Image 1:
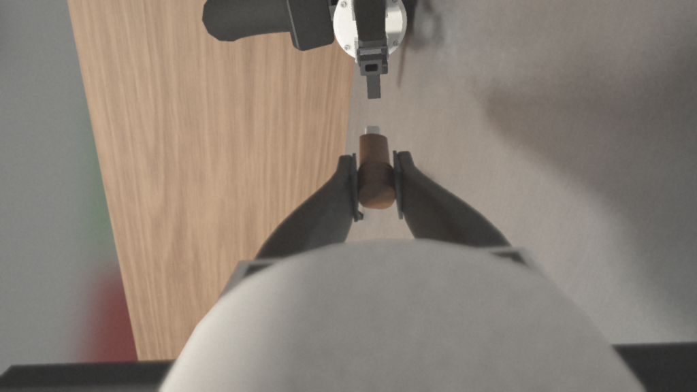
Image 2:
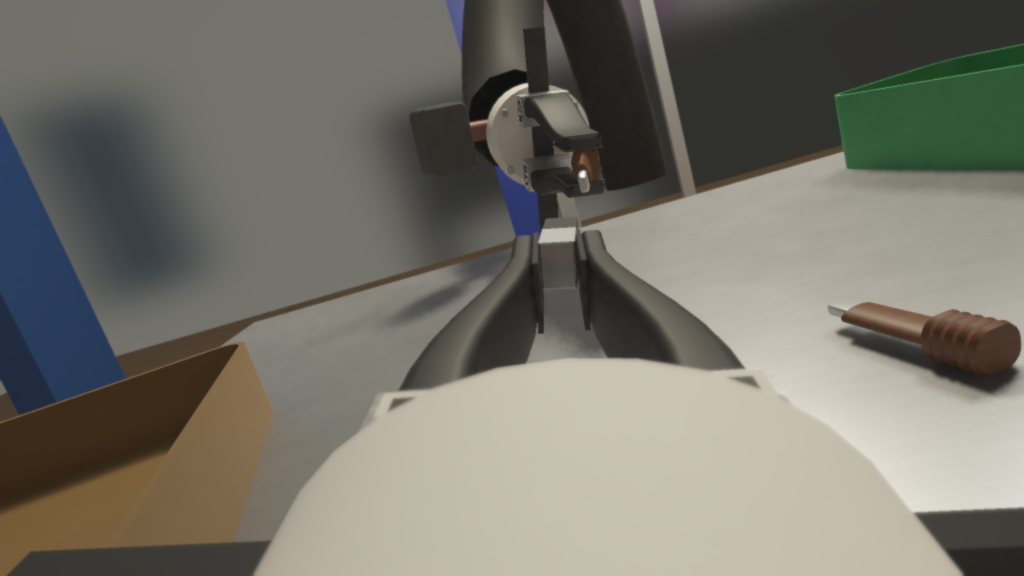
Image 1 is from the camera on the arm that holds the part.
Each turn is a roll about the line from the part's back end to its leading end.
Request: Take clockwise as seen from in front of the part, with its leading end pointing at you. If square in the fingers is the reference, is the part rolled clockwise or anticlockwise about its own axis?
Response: anticlockwise
